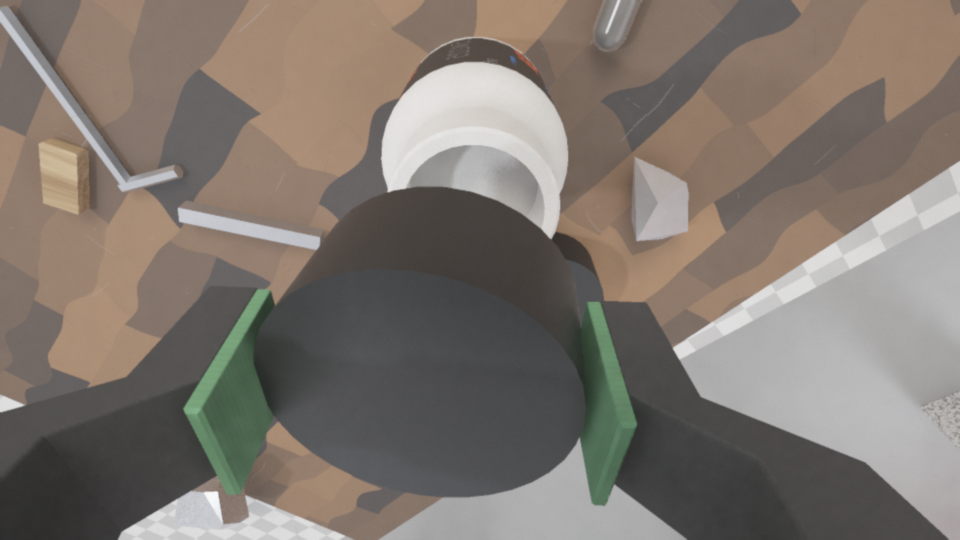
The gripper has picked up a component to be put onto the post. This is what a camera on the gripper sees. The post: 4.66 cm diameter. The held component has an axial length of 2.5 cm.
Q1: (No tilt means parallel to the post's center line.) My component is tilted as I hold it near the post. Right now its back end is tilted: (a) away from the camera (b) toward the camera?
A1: a
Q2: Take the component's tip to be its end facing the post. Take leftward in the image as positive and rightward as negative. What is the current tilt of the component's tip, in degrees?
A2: -6.7°
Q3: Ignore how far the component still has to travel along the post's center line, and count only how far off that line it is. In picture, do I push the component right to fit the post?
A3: Yes
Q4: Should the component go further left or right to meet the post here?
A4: right
